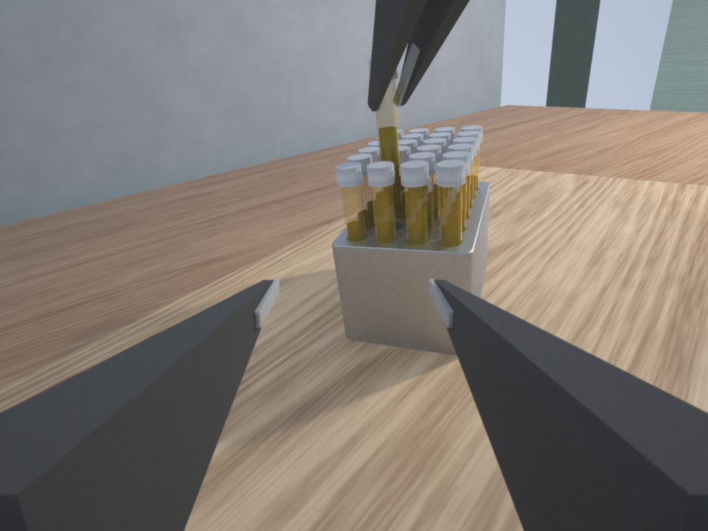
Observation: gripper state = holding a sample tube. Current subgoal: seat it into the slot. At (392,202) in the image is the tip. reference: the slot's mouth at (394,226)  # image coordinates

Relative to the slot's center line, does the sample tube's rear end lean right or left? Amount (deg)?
0°
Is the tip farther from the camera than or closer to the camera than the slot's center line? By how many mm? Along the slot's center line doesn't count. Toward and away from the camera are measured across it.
0.2 mm farther
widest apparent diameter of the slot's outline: 20 px
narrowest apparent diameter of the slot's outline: 8 px
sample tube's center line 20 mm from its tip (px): (390,162)
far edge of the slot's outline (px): (394,222)
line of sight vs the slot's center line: 67°
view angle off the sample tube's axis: 71°
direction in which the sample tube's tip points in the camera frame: [0.11, 0.88, 0.46]
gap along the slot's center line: 13.1 mm
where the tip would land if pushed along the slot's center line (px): (394,226)
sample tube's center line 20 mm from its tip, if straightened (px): (390,162)
